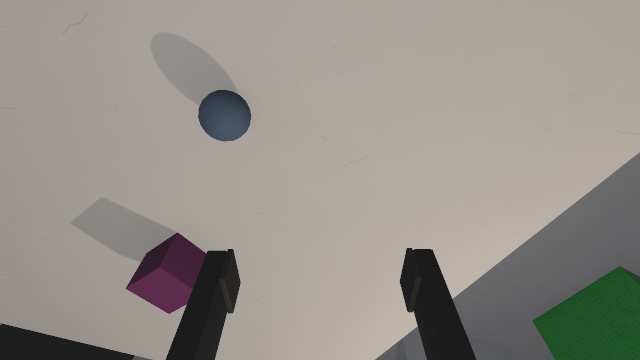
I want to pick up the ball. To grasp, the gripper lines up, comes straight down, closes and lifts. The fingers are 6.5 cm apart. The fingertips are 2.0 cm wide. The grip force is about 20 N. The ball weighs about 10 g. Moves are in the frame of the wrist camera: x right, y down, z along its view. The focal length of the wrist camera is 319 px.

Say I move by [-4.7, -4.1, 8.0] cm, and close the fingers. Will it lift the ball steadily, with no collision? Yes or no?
No

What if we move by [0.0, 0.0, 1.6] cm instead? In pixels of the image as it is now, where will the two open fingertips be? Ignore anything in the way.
[246, 256] and [393, 255]

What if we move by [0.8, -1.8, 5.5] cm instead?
[277, 206] and [391, 206]
